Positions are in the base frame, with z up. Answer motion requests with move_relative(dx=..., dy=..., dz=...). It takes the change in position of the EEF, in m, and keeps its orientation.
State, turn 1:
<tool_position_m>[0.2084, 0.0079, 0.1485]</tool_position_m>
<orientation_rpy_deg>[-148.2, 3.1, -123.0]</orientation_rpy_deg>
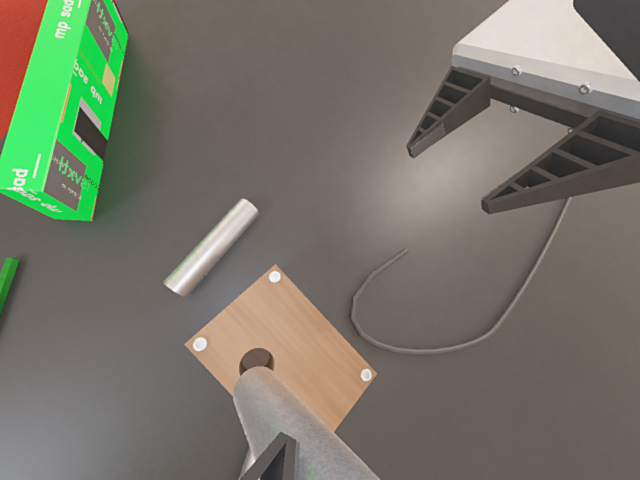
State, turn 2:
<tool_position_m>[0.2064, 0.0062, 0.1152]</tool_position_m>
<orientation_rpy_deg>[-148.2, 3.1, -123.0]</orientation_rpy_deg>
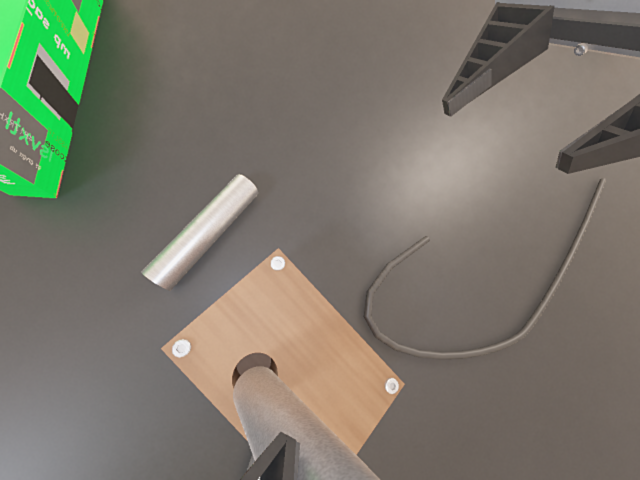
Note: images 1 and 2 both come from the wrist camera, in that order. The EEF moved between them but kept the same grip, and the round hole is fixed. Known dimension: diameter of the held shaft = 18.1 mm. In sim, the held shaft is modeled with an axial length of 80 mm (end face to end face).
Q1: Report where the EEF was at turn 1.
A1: [0.2084, 0.0079, 0.1485]

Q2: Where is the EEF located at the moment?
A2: [0.2064, 0.0062, 0.1152]
